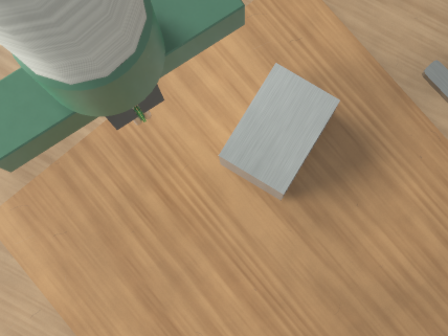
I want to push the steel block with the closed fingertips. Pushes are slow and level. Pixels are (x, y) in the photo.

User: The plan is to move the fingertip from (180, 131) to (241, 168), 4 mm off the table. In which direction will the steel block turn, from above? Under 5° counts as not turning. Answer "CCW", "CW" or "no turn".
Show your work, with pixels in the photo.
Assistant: In the photo, it goes mostly right.
The center of mass is at (278, 133). Projected to the push's height, it's at (277, 137).
The push's line passes below the center of mass.
Pushing right, below the center of mass, turns it counterclockwise.
Answer: CCW
